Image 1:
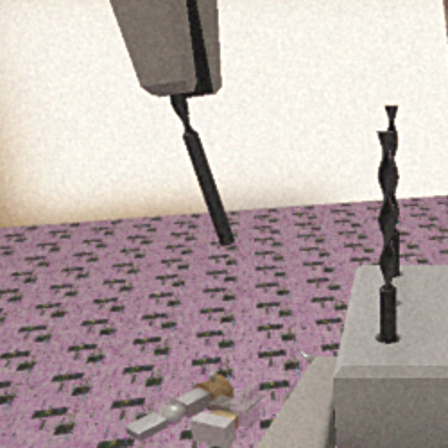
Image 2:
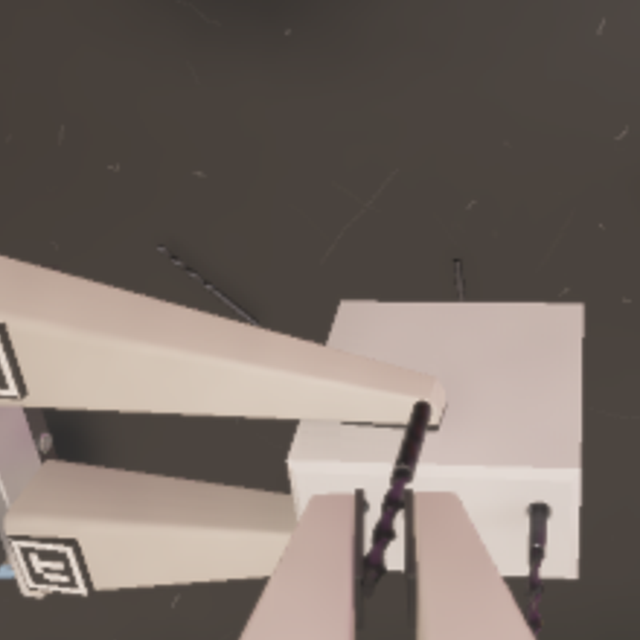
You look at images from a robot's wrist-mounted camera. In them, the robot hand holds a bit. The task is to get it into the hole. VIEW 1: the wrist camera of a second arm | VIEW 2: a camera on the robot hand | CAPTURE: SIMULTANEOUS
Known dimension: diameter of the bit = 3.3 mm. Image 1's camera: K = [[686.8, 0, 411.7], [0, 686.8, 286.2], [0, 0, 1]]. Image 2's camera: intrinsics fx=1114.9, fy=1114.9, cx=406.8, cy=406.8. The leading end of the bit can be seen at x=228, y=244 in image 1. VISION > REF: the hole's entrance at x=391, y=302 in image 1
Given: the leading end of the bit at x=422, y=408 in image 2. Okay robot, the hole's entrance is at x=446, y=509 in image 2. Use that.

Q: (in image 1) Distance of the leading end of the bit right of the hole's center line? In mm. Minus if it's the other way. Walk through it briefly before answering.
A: Leading end at x=228, y=244, hole at x=391, y=302
Gap along the axis ≈ 13.5 mm
Pushed straight in, it lands at x=234, y=303
Its miss has a component of 156.4 px left
Scale that way ≈ 4.66 px/mm
Offset = 156.4 / 4.66 = 33.6 mm
Final answer: -33.6
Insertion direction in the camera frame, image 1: [0.00, 0.93, 0.38]
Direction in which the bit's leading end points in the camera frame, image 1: [0.23, 0.91, 0.36]
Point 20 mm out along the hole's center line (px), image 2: x=435, y=585
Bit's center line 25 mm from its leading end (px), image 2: x=401, y=480
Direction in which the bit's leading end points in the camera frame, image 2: [0.13, -0.40, 0.91]
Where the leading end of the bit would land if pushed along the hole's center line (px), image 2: x=432, y=361
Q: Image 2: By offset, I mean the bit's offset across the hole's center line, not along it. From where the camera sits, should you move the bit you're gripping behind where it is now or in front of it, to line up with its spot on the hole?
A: Behind
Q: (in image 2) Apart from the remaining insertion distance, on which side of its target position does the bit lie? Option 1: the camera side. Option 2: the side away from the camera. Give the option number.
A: 1
